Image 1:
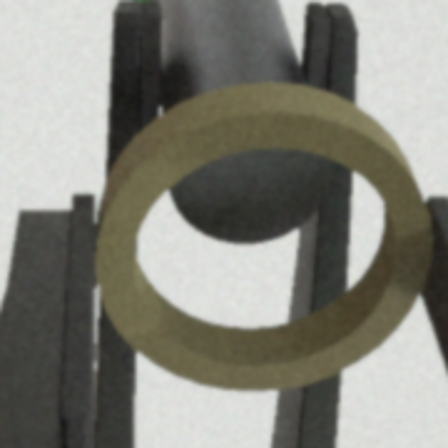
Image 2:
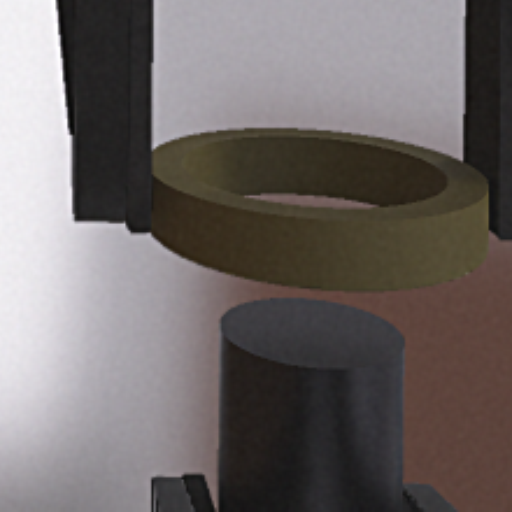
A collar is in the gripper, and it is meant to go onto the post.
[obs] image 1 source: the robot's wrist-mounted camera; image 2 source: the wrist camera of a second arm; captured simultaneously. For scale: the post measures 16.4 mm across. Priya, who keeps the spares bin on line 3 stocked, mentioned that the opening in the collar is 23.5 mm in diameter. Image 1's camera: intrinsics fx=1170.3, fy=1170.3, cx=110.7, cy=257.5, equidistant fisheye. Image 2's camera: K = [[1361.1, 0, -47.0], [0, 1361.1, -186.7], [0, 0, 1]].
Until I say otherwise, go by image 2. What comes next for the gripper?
It's lined up and straight, so slide it straight on.
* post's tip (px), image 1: (249, 176)
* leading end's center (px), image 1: (259, 227)
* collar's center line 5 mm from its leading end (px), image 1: (265, 258)
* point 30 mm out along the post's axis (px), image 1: (286, 375)
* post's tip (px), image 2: (310, 331)
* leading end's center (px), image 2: (311, 232)
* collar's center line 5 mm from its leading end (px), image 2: (312, 178)
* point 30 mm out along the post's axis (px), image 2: (313, 5)
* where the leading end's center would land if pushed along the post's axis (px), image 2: (310, 331)
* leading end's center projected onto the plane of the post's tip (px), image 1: (249, 176)
